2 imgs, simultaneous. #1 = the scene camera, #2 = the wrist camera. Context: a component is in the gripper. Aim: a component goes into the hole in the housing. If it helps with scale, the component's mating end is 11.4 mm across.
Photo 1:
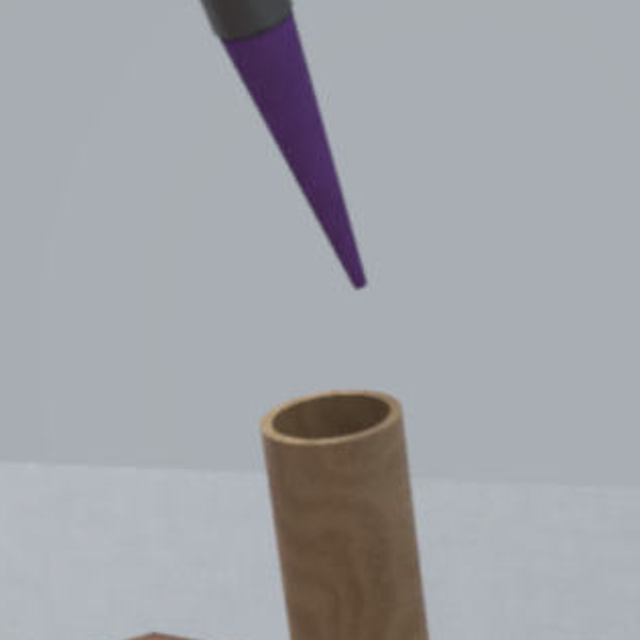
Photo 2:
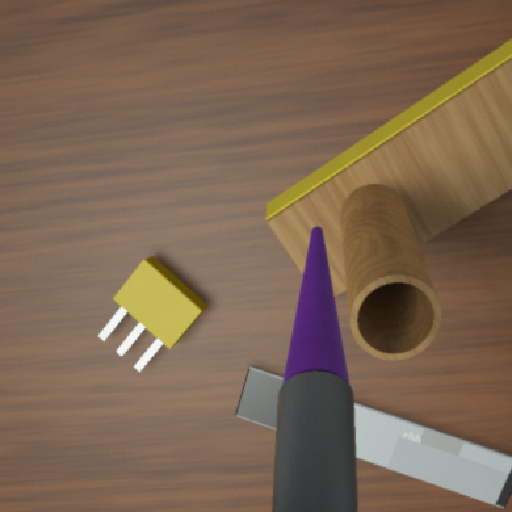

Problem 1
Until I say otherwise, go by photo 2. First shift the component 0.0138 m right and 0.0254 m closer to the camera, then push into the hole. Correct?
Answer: No. That move goes the wrong way. Swing the component's rear end 3.2° right and 16.5° closer to the camera, pivoting on its tip. Move the component 0.0138 m right and 0.0254 m farther from the camera. Then guide it straight in.
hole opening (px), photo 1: (331, 416)
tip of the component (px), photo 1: (360, 285)
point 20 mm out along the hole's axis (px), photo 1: (314, 284)
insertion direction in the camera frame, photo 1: [0.10, 0.94, 0.33]
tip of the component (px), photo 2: (317, 231)
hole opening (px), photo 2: (395, 319)
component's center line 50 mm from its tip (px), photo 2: (315, 413)
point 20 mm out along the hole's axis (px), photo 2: (404, 357)
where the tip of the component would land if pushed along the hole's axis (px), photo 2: (316, 216)
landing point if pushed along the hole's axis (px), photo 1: (367, 345)
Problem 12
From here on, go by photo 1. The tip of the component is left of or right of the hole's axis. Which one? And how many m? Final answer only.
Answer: right, 0.0068 m
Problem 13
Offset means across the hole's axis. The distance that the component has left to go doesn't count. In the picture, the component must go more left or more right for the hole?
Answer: More left
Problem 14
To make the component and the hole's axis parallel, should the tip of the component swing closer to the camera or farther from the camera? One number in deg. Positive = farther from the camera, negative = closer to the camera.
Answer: -10.3
